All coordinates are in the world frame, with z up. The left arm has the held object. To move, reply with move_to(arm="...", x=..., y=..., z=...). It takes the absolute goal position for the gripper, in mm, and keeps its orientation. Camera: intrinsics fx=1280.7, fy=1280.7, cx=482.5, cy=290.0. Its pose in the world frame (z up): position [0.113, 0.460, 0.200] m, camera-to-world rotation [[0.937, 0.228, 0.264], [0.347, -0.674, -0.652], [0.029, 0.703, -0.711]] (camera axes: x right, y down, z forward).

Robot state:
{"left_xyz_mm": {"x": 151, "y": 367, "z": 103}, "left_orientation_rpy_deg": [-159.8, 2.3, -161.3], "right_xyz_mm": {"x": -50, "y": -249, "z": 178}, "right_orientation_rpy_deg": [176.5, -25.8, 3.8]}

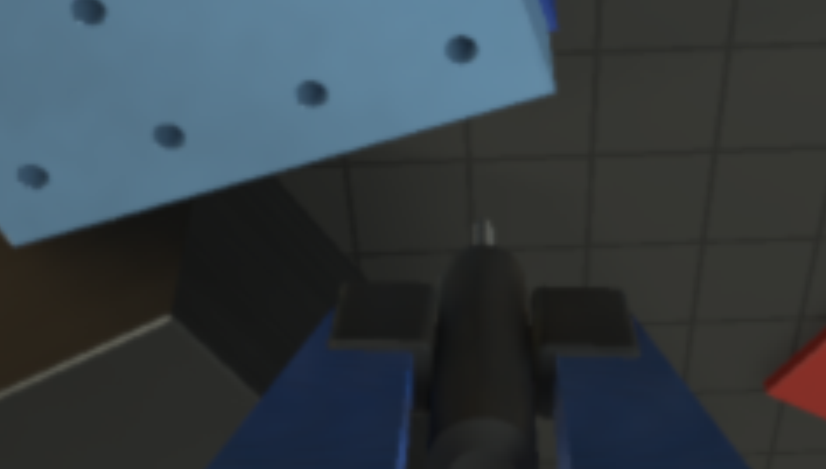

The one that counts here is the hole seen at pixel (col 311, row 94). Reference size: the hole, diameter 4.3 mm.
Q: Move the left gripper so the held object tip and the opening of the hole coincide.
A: move_to(arm="left", x=125, y=373, z=95)

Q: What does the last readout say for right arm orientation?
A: [176.5, -25.8, 3.8]
